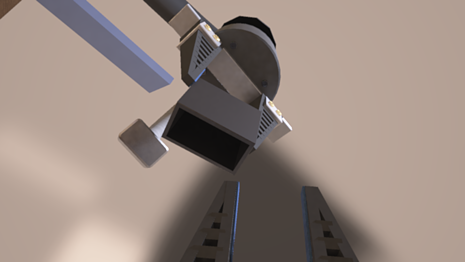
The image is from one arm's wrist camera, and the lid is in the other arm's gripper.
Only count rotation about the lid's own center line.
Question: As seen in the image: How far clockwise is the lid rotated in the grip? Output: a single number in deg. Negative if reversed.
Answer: -22
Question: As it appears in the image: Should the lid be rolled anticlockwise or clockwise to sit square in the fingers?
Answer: Clockwise
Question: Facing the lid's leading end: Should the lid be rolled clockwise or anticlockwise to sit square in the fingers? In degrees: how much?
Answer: 22° clockwise
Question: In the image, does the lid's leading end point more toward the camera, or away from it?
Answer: Toward
